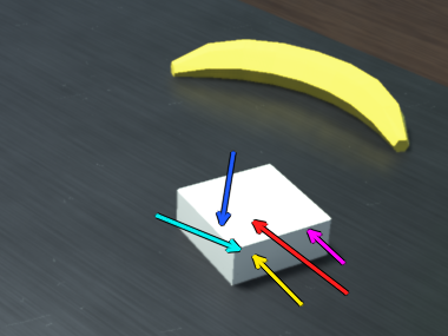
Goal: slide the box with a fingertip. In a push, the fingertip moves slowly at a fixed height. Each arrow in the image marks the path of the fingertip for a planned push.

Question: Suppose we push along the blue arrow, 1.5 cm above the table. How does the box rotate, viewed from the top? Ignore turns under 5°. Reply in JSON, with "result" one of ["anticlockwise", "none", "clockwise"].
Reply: {"result": "anticlockwise"}
